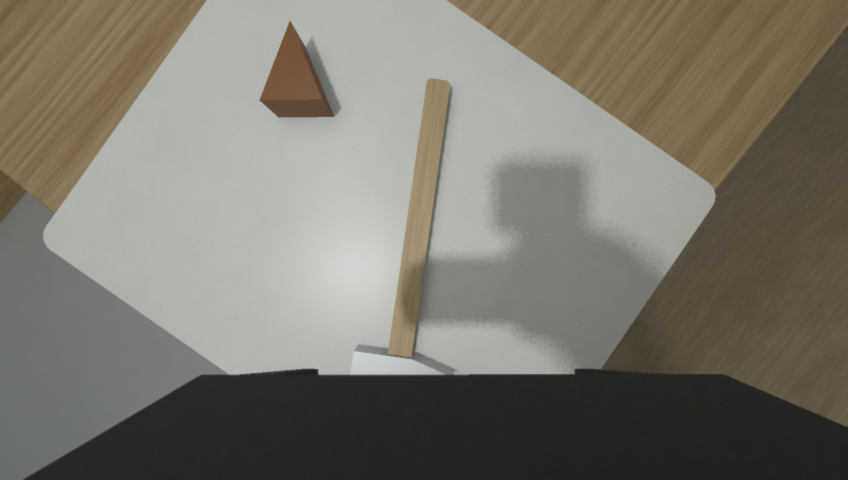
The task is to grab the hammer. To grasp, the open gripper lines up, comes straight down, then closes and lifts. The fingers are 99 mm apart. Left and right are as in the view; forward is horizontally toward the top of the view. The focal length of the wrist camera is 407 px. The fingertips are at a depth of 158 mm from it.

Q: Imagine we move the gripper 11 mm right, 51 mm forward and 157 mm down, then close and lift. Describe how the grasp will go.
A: It swings in the fingers, since they grip too far from its center of mass.

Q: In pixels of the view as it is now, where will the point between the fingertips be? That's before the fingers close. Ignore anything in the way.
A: (447, 243)

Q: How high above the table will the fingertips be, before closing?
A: 9 mm

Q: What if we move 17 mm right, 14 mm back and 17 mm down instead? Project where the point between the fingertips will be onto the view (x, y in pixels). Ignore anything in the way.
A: (483, 392)

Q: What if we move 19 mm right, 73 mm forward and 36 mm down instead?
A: (481, 196)

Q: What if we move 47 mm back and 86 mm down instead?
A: (437, 407)

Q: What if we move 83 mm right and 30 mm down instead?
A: (623, 353)

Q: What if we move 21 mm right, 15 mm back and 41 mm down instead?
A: (483, 378)

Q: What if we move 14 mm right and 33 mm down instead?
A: (472, 351)

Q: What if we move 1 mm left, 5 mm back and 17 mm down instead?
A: (441, 374)
